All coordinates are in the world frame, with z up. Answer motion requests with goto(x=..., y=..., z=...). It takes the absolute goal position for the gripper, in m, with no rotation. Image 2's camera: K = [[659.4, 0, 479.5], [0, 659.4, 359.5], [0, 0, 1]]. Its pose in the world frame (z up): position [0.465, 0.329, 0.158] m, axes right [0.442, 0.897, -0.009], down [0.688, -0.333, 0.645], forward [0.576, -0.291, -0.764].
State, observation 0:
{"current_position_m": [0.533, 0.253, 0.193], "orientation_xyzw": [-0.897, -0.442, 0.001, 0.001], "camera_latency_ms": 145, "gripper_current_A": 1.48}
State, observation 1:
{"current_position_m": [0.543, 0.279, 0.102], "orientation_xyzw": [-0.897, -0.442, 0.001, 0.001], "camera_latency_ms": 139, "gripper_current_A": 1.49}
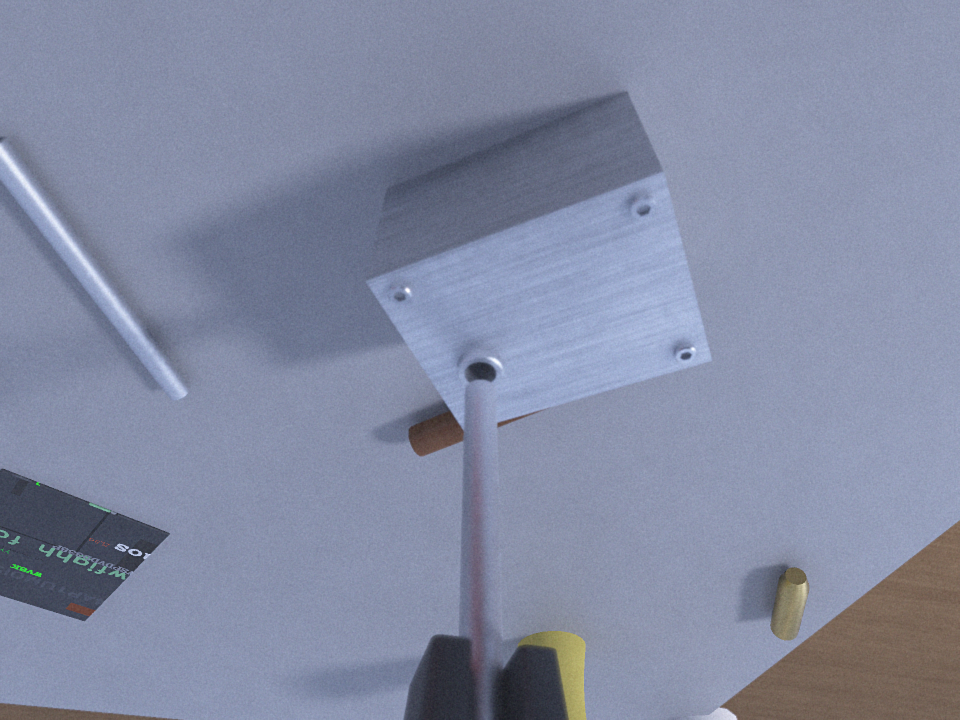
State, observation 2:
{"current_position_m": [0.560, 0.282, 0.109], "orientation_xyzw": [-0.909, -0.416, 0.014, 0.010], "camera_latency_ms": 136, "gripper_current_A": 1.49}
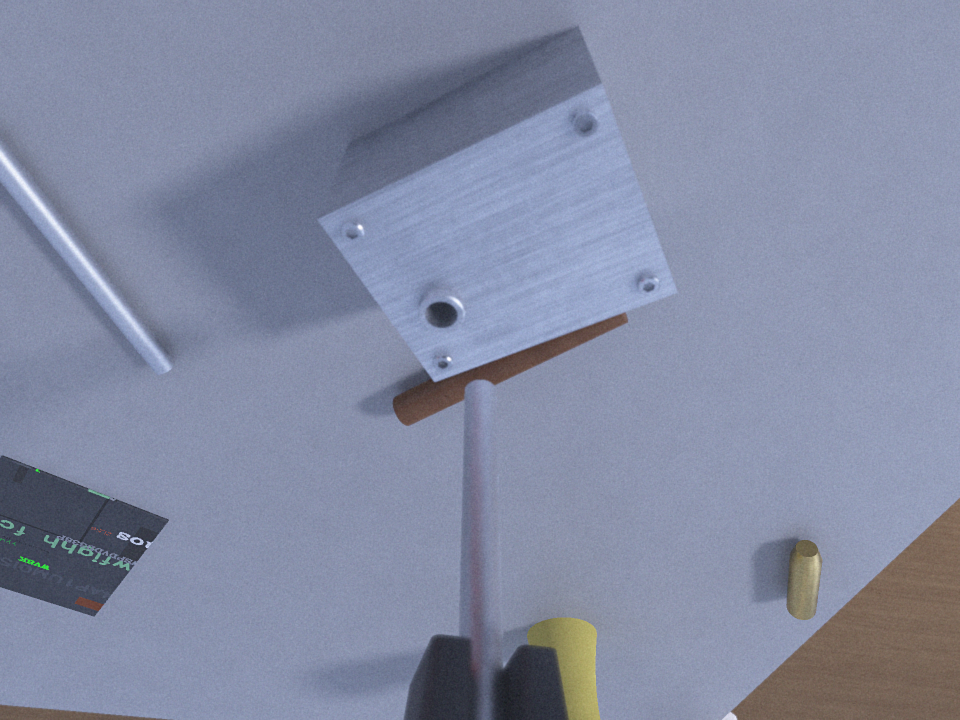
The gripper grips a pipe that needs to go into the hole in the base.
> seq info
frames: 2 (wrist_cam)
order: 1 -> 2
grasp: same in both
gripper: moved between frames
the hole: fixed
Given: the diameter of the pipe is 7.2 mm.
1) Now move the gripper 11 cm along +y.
goto(x=0.560, y=0.392, z=0.109)
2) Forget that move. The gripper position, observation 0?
[0.533, 0.253, 0.193]
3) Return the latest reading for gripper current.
1.49 A
